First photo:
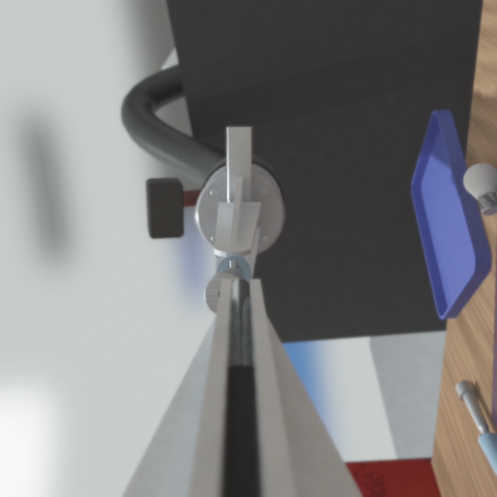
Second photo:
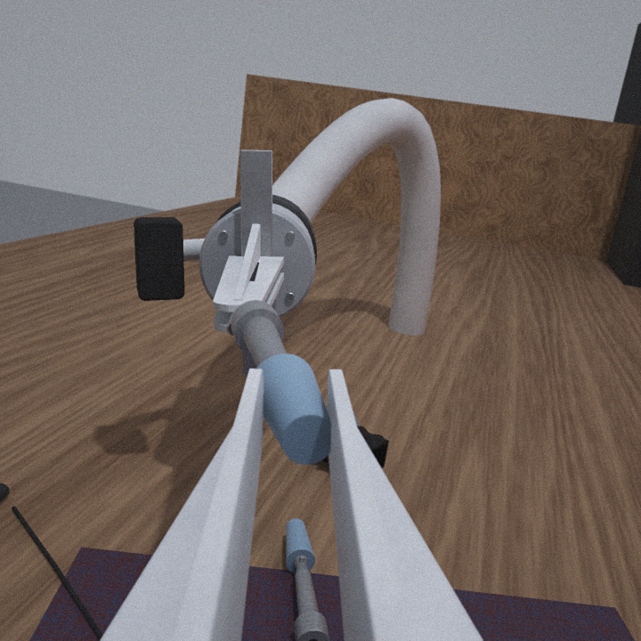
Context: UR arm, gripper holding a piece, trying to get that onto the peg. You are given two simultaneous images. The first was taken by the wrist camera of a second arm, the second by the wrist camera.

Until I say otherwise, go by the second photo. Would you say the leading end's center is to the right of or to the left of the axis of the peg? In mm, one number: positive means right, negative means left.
+8.1

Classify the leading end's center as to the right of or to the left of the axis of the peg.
Right

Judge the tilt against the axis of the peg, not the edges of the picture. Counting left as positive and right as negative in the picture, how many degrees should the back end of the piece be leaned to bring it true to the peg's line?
11°

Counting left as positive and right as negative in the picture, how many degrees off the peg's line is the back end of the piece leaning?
-11°
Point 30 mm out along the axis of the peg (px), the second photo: (224, 352)
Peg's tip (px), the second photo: (233, 328)
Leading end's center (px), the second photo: (254, 322)
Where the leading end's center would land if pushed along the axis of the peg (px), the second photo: (257, 314)
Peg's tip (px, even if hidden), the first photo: (240, 286)
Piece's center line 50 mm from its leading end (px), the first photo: (233, 275)

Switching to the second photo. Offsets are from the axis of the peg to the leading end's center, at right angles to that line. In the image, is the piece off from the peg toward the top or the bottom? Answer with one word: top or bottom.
top

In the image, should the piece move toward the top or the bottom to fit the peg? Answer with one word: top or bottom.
bottom
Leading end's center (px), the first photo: (226, 295)
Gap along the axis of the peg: 12.9 mm
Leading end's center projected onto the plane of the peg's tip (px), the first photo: (225, 309)
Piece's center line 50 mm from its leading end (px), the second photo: (278, 375)

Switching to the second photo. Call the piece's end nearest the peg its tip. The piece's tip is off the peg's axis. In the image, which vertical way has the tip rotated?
Up

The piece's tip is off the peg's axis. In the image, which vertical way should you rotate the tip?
Down
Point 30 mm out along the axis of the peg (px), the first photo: (240, 258)
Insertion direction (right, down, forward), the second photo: [-0.03, -0.23, 0.97]
